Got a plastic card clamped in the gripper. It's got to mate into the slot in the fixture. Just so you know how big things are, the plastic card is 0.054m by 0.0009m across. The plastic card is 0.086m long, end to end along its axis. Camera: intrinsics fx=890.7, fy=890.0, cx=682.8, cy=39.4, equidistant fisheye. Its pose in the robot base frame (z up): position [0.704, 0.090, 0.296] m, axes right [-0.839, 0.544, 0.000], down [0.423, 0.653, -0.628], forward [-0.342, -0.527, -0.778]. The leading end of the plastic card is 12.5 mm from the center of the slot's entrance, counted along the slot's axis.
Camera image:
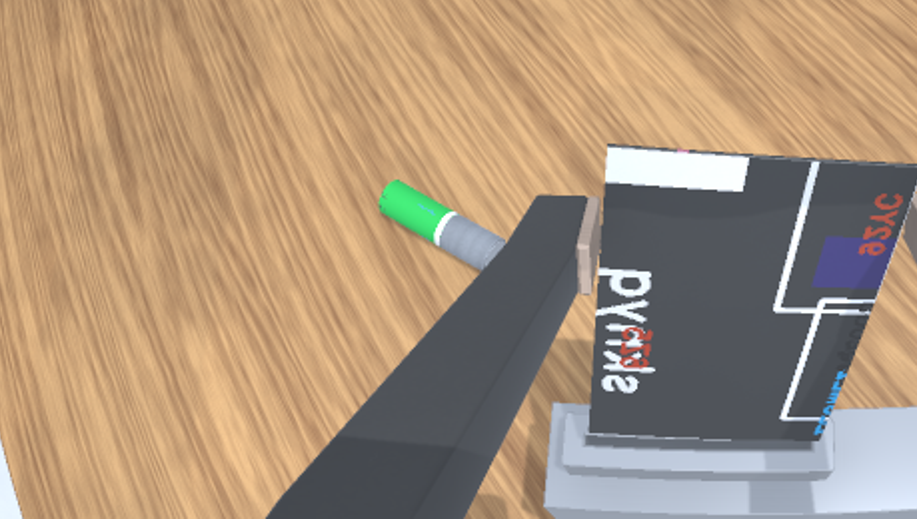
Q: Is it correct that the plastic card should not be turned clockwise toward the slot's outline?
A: No

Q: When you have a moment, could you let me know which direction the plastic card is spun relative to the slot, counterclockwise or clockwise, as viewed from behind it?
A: Counterclockwise

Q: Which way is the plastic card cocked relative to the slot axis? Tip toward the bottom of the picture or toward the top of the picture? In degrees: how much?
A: Down, 19°

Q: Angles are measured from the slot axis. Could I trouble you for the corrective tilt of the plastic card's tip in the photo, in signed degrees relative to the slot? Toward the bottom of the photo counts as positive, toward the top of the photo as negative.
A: -19°
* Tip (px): [705, 437]
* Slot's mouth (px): [698, 444]
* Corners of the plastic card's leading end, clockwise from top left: [594, 430], [813, 438], [813, 441], [594, 433]
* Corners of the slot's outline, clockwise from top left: [585, 434], [812, 439], [812, 449], [584, 444]
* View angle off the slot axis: 13°

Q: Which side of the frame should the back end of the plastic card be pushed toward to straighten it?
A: Left

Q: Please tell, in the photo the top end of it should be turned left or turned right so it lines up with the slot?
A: left

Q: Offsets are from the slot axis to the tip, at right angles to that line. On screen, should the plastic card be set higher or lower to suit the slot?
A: higher

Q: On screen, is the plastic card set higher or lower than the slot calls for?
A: lower

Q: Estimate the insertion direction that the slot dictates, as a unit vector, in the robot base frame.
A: [0.00, 0.00, -1.00]
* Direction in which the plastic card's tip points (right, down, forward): [-0.11, 0.84, 0.53]

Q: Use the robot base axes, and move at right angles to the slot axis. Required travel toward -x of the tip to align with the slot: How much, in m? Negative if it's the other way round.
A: 0.000

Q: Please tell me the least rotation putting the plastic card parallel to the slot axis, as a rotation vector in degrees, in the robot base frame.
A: [-13, 16, 0]

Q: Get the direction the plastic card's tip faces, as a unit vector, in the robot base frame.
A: [0.27, 0.22, -0.94]
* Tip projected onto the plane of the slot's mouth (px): [704, 449]
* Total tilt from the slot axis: 20°
